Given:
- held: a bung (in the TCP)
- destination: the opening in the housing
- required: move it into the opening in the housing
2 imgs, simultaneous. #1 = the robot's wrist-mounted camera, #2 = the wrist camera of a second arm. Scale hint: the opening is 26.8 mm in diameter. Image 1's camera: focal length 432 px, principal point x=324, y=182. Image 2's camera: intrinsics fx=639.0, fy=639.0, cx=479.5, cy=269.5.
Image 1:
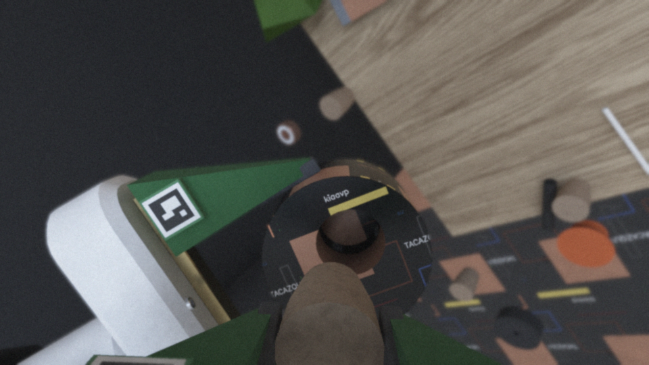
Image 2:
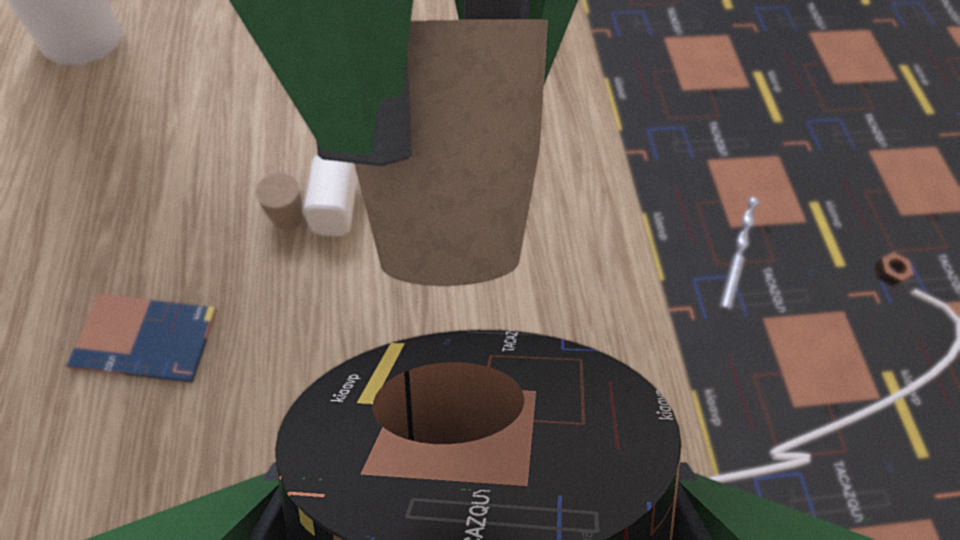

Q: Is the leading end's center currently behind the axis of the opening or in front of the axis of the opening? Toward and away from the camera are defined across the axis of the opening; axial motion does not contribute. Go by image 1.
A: behind

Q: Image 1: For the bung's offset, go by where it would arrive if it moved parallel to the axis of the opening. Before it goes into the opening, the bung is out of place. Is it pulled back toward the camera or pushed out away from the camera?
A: Pushed out

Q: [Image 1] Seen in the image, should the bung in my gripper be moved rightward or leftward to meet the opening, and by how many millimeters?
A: Rightward, 7.0 mm

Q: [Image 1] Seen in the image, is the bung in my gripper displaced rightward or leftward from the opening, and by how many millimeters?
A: Leftward, 7.0 mm
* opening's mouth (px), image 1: x=350, y=243
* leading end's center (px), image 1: x=331, y=291
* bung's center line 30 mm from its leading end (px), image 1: x=329, y=346
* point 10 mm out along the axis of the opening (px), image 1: x=351, y=252
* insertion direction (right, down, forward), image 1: [0.03, -0.22, 0.98]
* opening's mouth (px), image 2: x=448, y=398
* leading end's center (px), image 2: x=450, y=260
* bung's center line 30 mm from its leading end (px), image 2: x=442, y=46
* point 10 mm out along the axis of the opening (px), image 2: x=446, y=348
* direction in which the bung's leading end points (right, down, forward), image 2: [0.02, 0.94, 0.34]
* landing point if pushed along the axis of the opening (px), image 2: x=456, y=427
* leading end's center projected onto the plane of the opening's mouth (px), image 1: x=332, y=257
